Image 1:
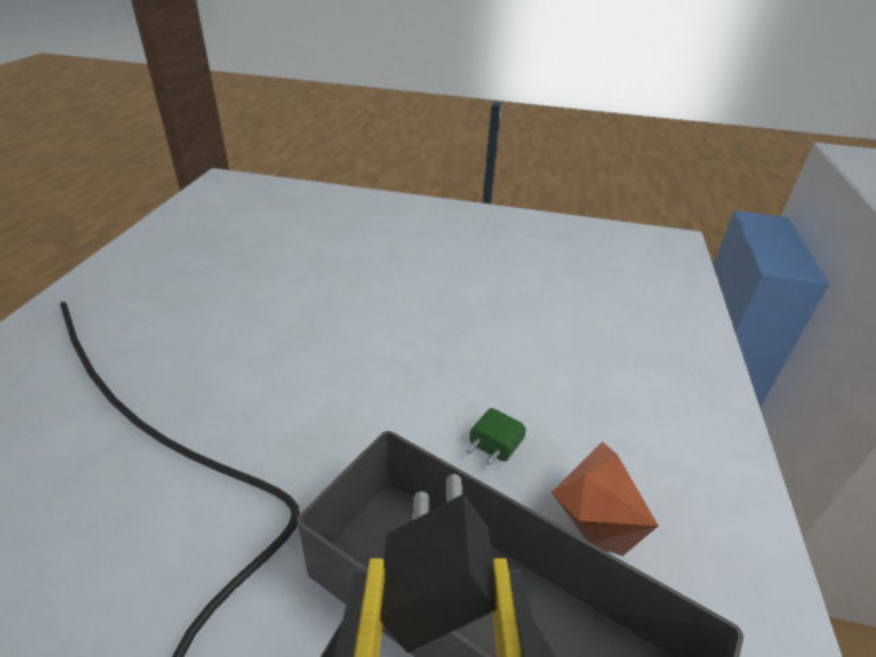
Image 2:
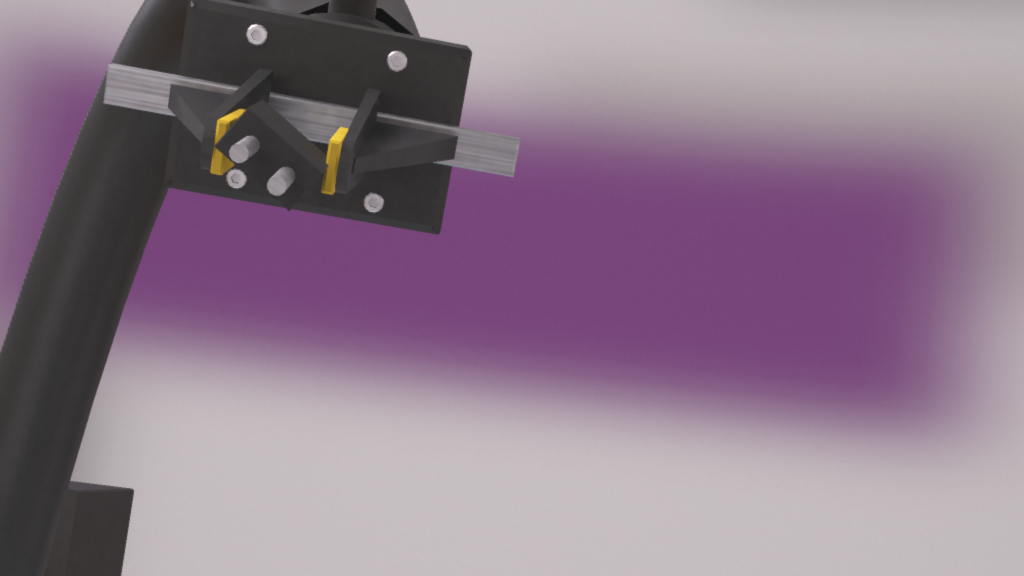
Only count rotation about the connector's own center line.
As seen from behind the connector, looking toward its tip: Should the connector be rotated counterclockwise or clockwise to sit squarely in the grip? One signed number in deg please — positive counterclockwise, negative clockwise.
-32

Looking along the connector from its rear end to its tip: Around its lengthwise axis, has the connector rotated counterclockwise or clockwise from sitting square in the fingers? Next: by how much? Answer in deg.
counterclockwise, 32 degrees

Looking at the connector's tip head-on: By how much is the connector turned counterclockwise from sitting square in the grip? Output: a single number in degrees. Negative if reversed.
-32
